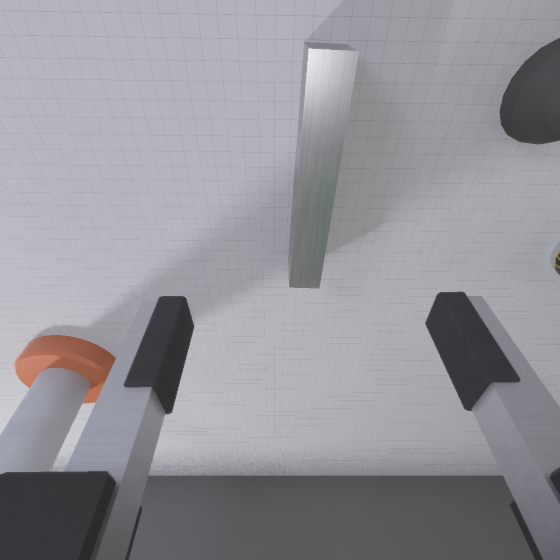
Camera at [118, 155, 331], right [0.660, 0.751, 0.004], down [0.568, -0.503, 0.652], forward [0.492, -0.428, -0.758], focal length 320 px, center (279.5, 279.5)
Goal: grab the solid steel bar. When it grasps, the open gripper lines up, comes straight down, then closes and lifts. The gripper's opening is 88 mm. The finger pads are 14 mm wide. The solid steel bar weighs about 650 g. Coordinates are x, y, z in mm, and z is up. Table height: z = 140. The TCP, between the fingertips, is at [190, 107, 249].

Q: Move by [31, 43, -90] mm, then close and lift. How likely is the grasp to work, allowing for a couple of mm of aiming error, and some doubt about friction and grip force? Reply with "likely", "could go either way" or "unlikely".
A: unlikely

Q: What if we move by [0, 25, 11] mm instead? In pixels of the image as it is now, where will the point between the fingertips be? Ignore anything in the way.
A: [378, 298]

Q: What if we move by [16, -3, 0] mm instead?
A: [329, 334]

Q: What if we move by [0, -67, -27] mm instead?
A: [204, 331]

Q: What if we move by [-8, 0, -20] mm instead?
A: [294, 263]

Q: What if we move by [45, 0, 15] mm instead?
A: [382, 396]

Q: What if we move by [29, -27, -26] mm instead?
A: [300, 327]

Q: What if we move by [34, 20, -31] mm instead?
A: [383, 280]
